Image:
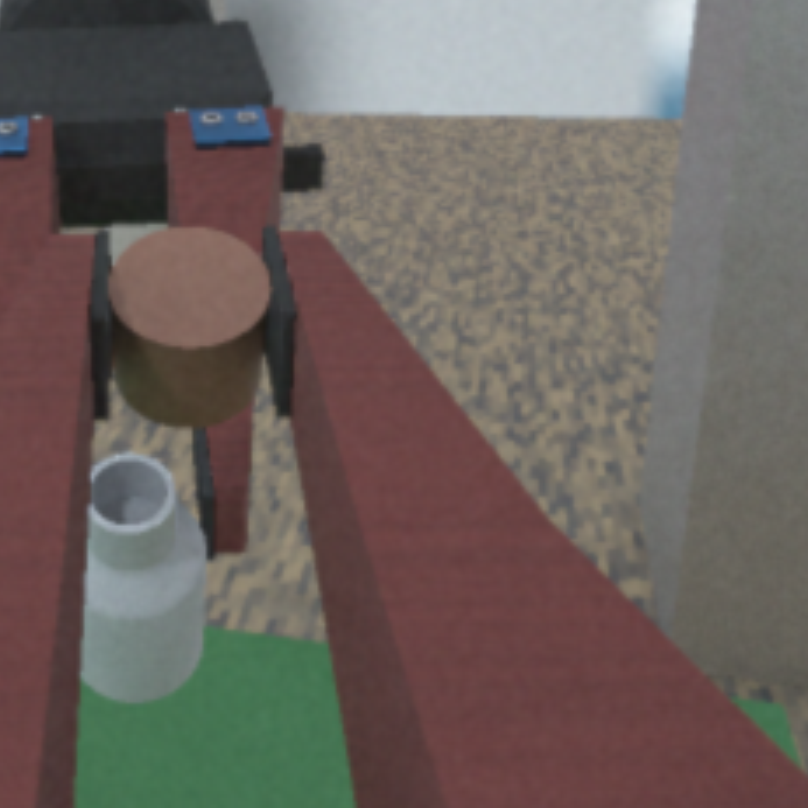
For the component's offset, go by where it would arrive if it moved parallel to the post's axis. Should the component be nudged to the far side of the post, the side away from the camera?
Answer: Yes

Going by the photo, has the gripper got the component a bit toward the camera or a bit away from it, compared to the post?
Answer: A bit toward the camera, 1.3 mm.

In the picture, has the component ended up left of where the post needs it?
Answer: No

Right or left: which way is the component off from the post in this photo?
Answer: It's off to the right.
